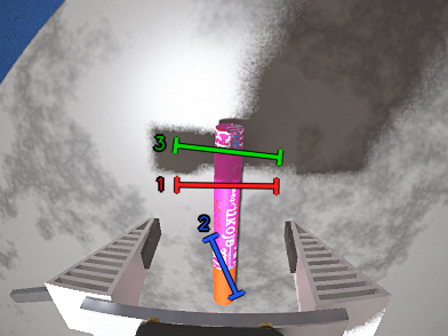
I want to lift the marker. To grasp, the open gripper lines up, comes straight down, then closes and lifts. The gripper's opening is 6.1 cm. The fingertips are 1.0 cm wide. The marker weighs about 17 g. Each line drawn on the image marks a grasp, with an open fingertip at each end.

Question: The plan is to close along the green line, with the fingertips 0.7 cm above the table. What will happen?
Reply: It's held firmly, and lifts cleanly.
